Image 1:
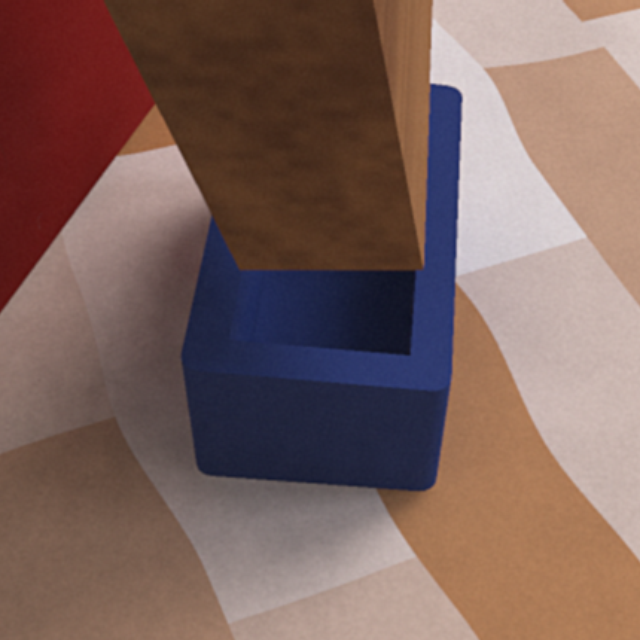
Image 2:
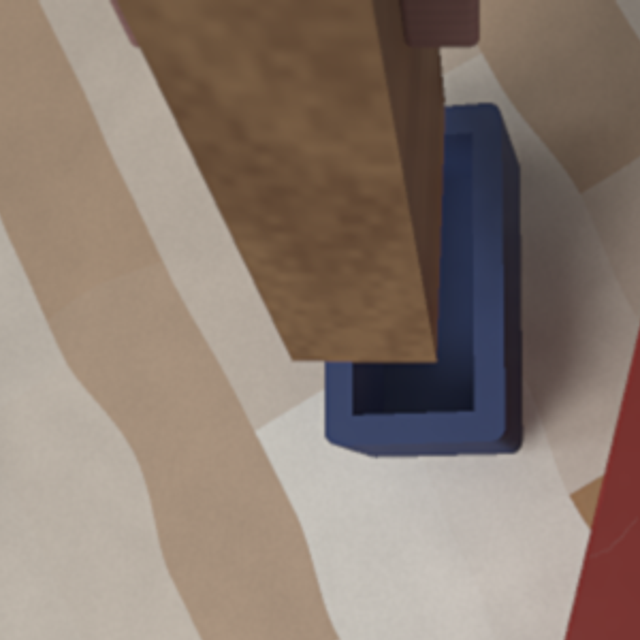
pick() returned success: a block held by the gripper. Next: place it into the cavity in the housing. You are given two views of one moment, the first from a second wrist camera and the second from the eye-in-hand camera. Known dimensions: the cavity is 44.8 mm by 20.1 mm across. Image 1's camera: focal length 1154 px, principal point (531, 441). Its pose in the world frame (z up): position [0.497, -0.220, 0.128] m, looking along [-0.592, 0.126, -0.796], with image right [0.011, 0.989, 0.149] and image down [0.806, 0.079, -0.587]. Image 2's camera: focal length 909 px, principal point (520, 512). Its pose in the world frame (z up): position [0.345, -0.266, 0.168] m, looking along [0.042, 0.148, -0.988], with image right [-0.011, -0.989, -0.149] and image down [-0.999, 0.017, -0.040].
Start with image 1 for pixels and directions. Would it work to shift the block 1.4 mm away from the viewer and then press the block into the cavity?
No. Swing the block's tail end 10 degrees to the right and 17 degrees away from the viewer, pivoting on its tip. Then make that move, and guide it straight in.
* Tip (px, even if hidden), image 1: (344, 96)
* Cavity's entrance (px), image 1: (338, 210)
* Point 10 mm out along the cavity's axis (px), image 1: (339, 146)
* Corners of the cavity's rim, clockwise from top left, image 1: (277, 87), (427, 104), (410, 355), (229, 339)
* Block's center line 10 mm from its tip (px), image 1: (329, 35)
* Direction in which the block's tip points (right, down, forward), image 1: [0.00, 0.33, 0.94]
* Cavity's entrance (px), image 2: (411, 274)
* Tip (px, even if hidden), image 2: (374, 226)
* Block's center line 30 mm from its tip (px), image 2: (332, 55)
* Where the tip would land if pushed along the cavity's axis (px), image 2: (408, 266)
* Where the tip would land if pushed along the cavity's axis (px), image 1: (341, 218)
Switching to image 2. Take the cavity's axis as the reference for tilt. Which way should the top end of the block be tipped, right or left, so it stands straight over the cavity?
It should be tipped left.
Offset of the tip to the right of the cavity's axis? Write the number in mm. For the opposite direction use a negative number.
-0.5
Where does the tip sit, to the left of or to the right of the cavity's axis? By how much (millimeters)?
Left, 0.5 mm
